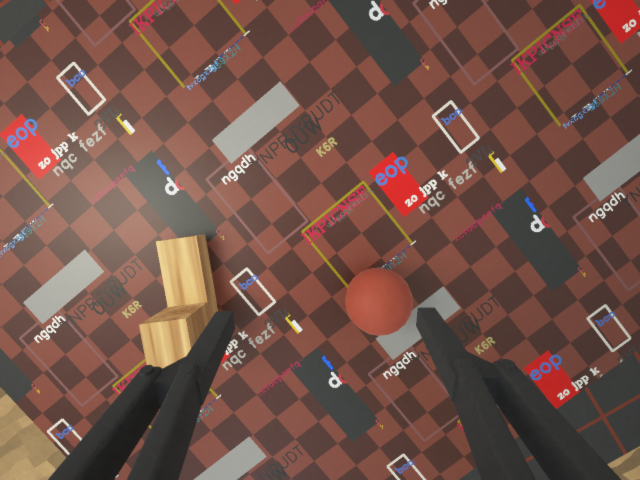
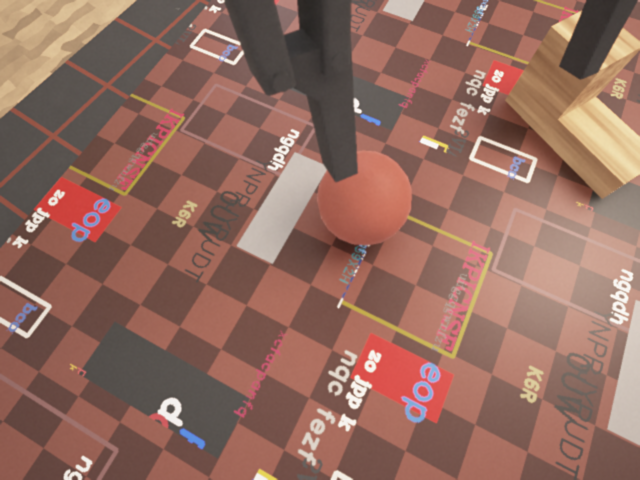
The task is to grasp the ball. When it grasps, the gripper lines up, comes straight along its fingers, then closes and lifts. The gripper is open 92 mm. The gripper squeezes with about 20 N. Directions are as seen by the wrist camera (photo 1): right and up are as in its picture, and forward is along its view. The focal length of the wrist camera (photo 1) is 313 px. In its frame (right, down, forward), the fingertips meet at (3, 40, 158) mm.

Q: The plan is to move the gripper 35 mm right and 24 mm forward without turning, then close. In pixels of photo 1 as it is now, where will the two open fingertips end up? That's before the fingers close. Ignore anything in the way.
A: (305, 309) and (464, 306)

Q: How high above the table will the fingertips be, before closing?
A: 40 mm

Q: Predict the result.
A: It slips out of the fingers as they lift.

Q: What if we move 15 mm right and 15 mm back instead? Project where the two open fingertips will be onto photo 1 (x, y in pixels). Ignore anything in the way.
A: (258, 329) and (461, 325)

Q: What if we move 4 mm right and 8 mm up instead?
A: (242, 304) and (424, 300)

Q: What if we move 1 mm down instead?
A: (234, 322) and (416, 319)
